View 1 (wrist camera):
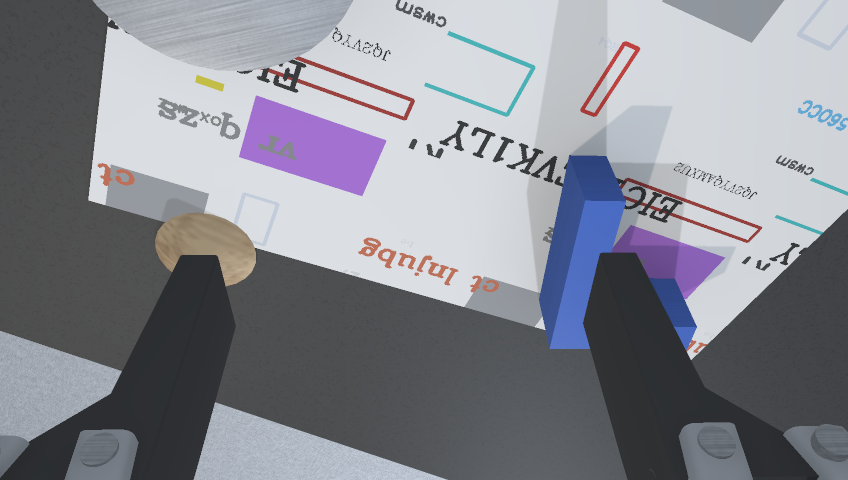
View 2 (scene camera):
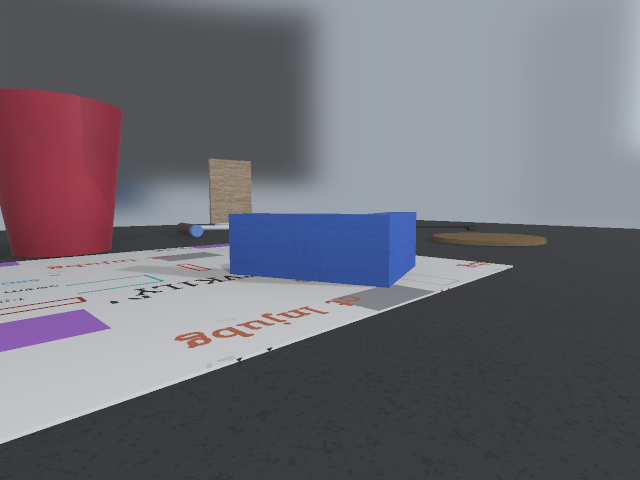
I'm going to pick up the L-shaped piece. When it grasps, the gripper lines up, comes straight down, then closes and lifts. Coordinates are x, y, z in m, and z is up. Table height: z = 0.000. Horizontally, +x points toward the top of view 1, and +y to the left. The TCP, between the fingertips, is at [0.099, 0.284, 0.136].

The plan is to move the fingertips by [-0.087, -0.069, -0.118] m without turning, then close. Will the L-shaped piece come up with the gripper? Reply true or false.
true
